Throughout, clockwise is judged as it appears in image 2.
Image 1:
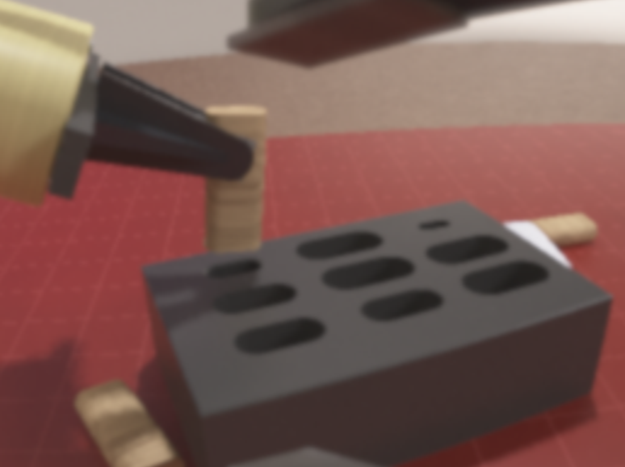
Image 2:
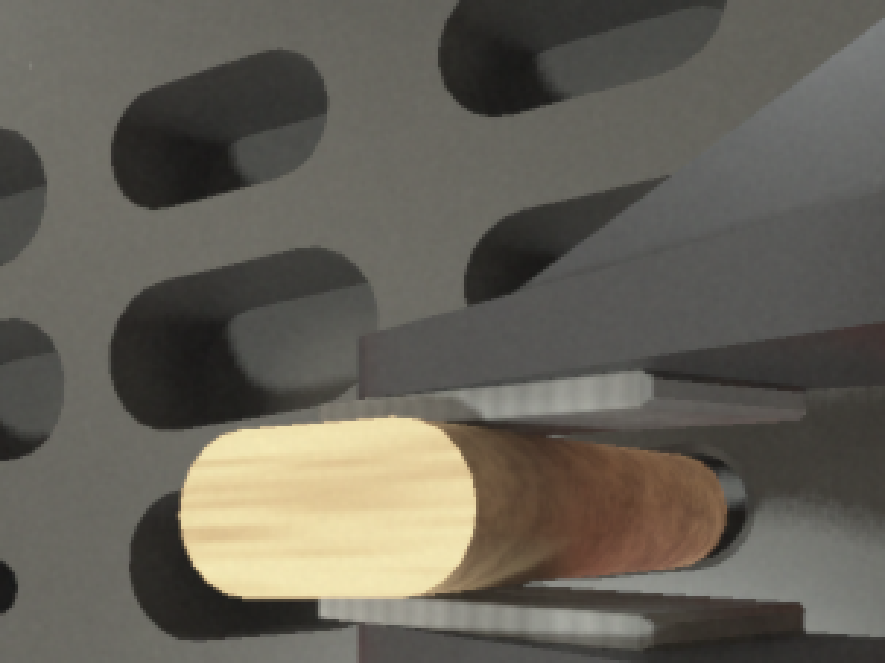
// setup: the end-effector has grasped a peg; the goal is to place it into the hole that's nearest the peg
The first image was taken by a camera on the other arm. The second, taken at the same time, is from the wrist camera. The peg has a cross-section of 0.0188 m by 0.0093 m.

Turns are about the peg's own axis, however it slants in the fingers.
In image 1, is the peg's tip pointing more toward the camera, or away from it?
Away
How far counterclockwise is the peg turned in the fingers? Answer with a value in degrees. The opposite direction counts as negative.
2
